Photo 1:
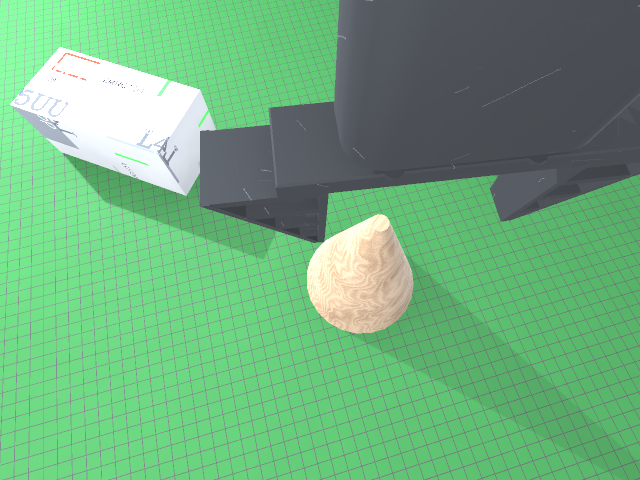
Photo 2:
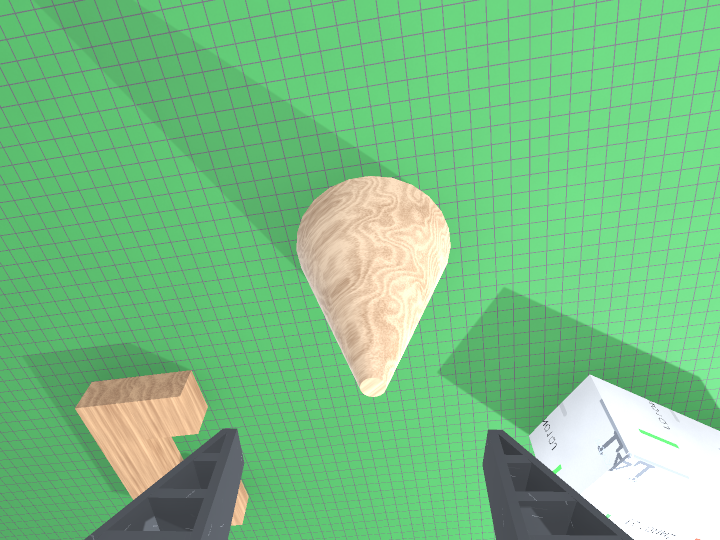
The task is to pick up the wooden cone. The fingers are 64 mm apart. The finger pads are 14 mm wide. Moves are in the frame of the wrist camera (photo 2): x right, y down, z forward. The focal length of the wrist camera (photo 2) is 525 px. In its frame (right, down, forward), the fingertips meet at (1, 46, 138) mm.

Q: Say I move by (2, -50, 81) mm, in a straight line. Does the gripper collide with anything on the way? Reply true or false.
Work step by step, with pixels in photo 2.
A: Path of the gripper's tip: (362, 446) to (366, 260)
Height above the table: 130 mm to 34 mm
After 79 mm, the body of the gripper hits the wooden cone at (383, 381).
Answer: true

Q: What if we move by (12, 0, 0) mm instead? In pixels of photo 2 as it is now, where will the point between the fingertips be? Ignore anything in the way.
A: (406, 447)

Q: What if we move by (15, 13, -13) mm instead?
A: (427, 518)

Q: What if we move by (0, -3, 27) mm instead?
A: (361, 409)
